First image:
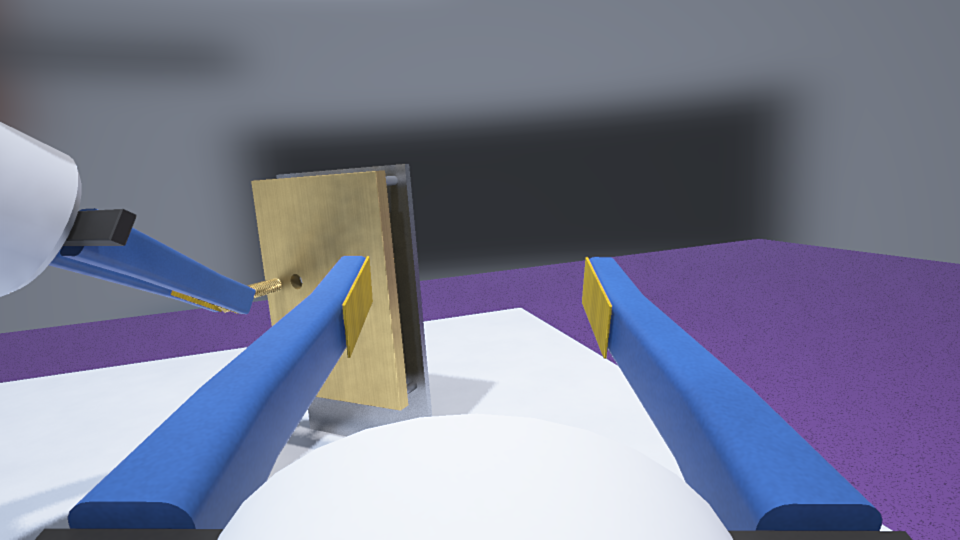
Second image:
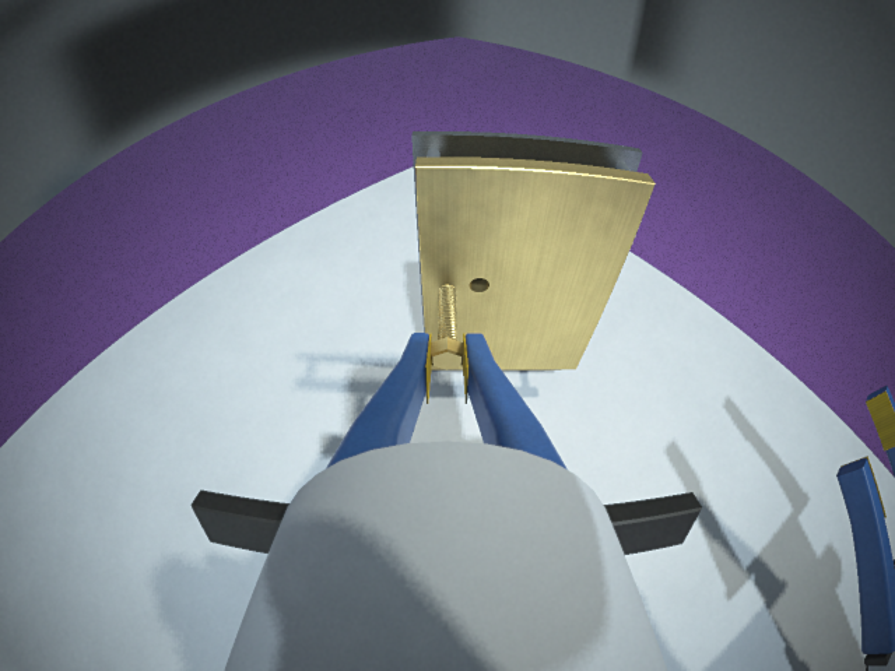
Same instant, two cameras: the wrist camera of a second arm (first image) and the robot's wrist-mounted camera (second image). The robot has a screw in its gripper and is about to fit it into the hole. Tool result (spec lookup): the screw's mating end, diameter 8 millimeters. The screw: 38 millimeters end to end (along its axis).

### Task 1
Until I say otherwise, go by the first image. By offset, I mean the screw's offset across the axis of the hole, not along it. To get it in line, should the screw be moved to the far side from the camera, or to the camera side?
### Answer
To the camera side, 14.2 mm.
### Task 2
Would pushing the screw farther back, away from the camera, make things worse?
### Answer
Yes
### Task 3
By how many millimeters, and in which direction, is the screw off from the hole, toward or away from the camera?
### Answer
14.2 mm away from the camera
